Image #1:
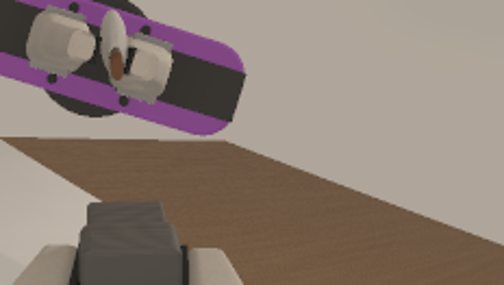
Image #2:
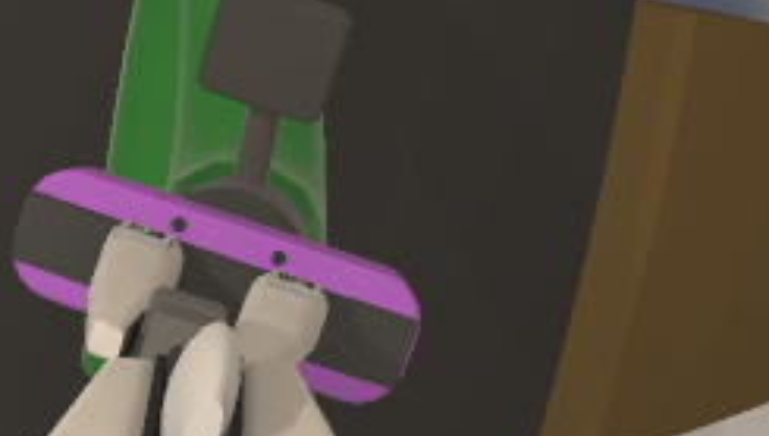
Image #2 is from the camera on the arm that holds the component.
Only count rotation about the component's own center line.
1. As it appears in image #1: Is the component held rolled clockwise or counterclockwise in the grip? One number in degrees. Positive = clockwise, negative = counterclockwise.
-20

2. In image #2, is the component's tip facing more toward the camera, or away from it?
Away

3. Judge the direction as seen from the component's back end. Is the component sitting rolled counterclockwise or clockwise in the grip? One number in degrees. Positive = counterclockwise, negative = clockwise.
-20
